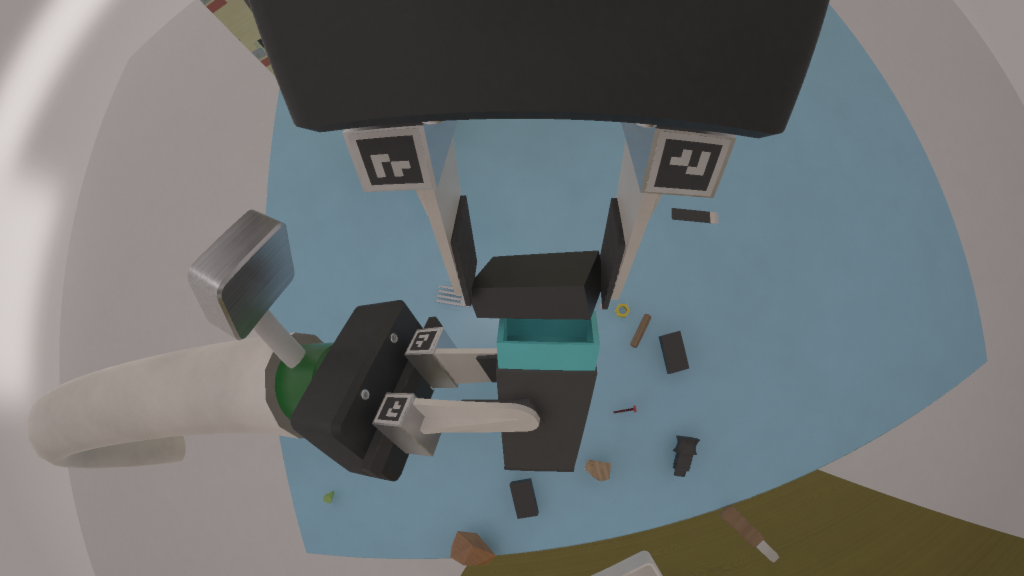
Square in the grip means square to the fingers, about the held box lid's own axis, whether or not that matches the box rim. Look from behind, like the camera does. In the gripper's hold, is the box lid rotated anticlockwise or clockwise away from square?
It's rotated clockwise by 19 degrees.

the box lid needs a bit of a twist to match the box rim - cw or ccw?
ccw

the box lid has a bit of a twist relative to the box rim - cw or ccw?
cw

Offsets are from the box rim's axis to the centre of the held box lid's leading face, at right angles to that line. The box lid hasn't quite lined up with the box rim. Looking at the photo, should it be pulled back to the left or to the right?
It should be pulled back to the right.

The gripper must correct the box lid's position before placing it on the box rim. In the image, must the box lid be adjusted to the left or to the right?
To the right

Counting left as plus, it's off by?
2.9 mm

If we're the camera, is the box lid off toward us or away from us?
away from us

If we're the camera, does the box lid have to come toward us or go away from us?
toward us

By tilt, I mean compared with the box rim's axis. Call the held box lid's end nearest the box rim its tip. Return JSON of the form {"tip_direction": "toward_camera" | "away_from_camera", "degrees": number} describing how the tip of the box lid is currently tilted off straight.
{"tip_direction": "toward_camera", "degrees": 9}

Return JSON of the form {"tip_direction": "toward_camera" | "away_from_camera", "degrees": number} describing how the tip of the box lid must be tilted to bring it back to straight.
{"tip_direction": "away_from_camera", "degrees": 9}

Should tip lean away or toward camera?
away

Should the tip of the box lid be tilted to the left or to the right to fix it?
The tip should be tilted to the left.

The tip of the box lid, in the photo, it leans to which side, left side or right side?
right
